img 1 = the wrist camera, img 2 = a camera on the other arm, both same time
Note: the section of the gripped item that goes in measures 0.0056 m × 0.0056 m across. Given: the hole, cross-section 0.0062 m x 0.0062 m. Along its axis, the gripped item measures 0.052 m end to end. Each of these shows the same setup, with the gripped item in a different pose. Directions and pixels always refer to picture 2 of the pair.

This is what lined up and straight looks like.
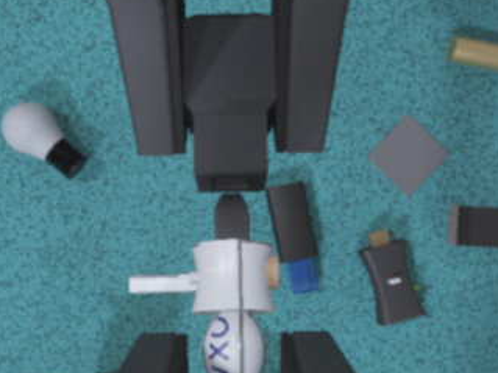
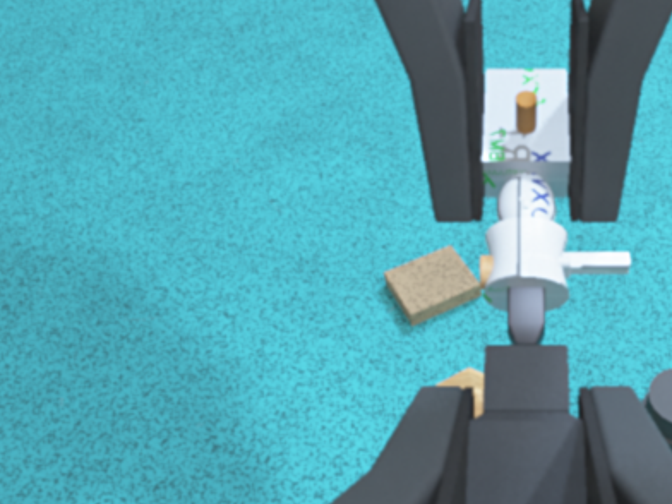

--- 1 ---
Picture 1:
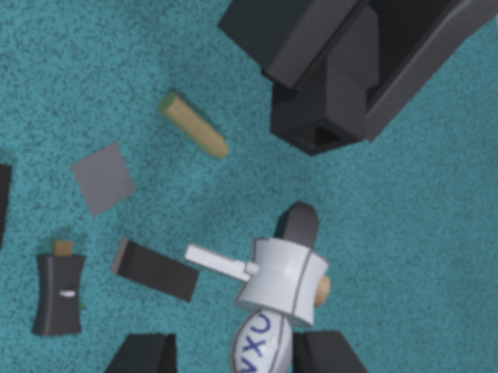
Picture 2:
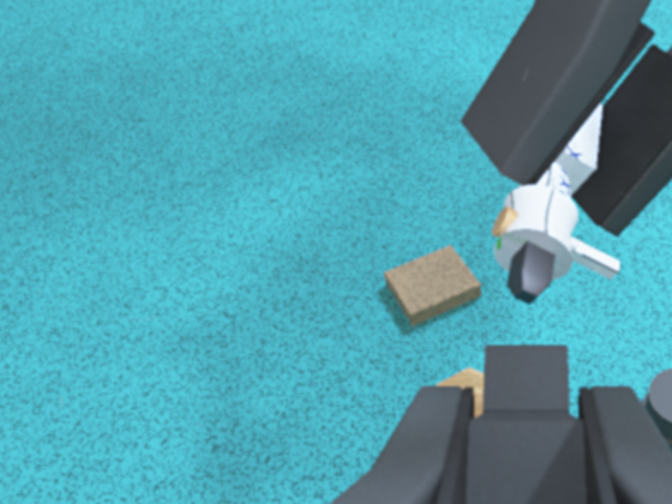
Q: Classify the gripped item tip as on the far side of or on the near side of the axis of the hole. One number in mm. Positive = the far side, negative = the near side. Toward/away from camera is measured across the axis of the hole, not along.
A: 2.5
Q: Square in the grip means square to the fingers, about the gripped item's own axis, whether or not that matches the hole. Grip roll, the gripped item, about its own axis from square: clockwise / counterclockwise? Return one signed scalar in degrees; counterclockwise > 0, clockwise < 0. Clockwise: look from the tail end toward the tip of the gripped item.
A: -17.8

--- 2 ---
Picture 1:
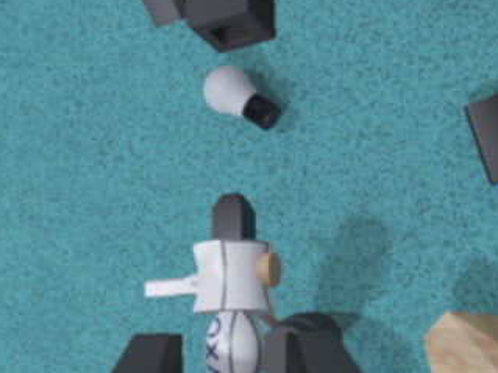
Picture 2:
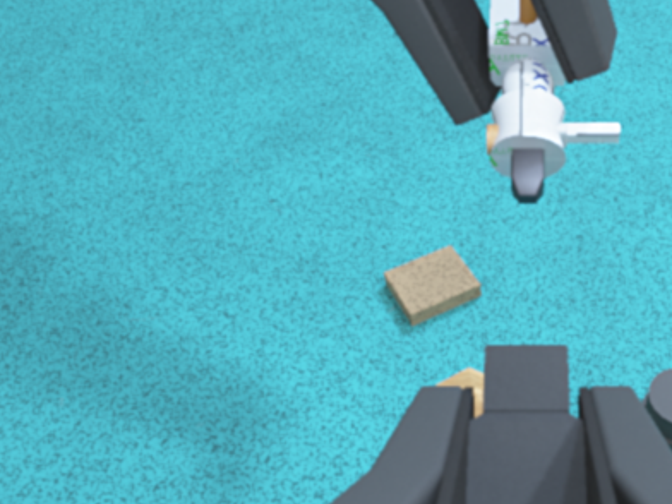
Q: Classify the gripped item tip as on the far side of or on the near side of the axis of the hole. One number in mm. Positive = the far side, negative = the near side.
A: 0.0
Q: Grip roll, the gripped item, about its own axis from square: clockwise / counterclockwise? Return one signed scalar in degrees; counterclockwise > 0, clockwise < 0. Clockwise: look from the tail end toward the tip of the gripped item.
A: 27.3

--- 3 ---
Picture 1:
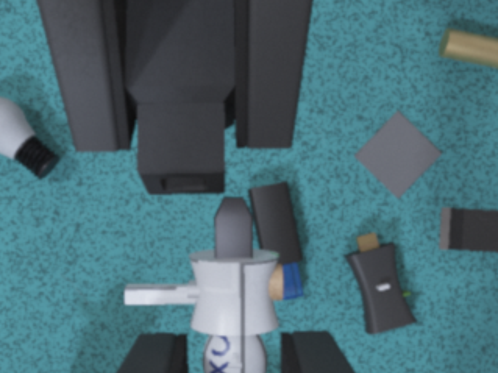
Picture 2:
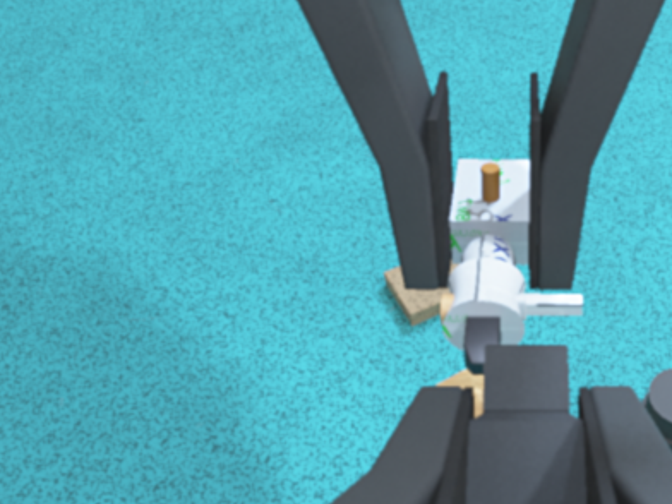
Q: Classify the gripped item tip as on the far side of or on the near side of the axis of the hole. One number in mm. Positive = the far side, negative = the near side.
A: 5.3
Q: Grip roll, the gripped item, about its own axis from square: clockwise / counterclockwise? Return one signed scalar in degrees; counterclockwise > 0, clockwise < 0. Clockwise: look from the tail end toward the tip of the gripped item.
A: 0.1
